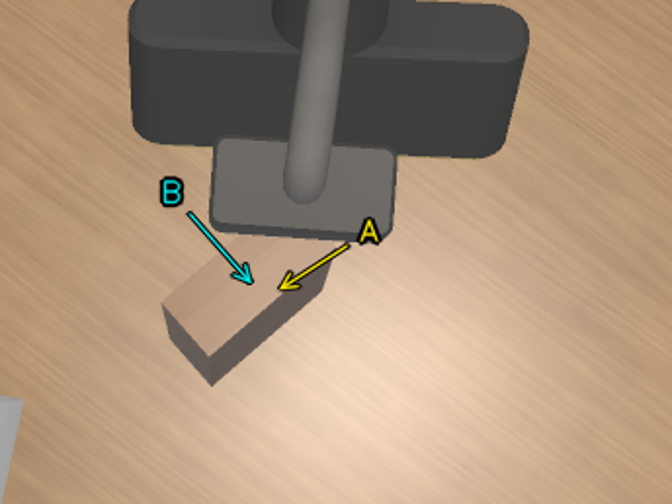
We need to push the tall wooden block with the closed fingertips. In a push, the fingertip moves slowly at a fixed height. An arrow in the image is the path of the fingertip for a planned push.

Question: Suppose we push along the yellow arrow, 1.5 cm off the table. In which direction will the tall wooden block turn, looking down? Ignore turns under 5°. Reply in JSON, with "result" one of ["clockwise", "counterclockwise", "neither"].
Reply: {"result": "neither"}
